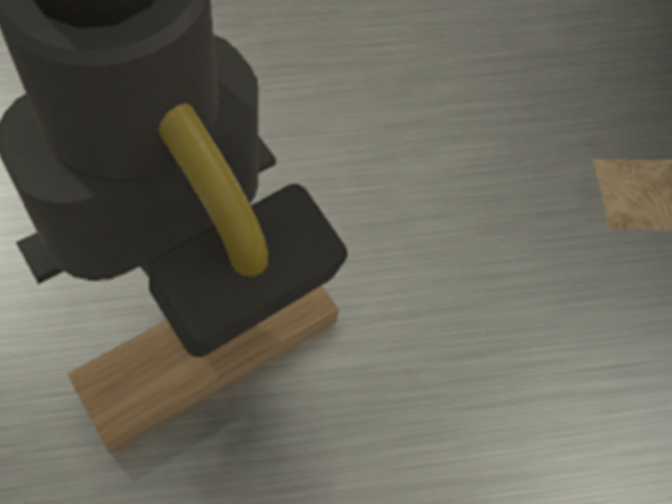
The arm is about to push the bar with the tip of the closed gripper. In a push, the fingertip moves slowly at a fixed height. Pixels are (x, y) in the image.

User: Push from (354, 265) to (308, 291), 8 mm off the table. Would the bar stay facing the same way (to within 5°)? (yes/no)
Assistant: yes
